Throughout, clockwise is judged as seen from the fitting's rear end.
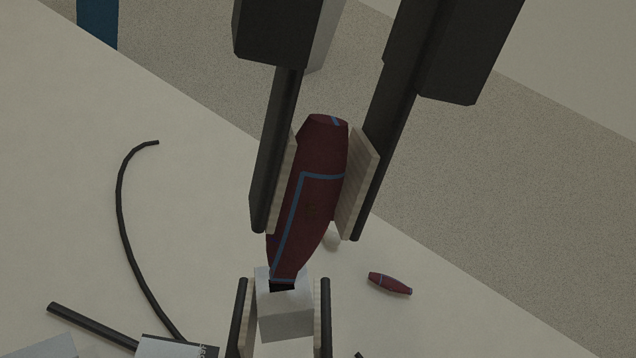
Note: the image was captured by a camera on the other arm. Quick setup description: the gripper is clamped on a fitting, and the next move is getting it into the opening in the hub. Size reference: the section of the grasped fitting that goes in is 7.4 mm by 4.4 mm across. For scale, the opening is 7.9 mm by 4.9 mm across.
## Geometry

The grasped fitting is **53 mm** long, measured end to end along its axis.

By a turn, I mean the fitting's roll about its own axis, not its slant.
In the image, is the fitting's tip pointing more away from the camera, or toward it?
away
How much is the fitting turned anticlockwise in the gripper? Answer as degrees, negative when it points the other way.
0
